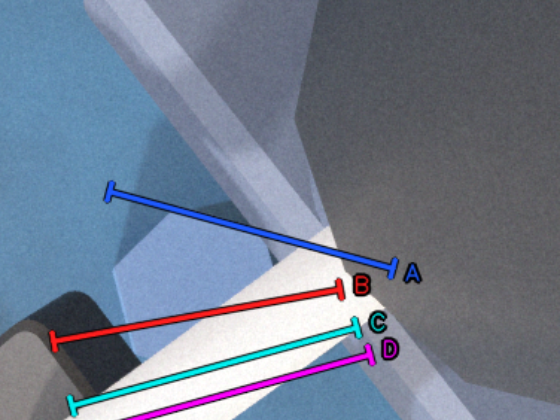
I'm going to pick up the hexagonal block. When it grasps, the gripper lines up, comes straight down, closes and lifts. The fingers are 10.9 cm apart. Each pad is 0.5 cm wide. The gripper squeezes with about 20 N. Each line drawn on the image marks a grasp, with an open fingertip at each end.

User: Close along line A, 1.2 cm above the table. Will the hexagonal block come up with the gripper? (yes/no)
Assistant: no
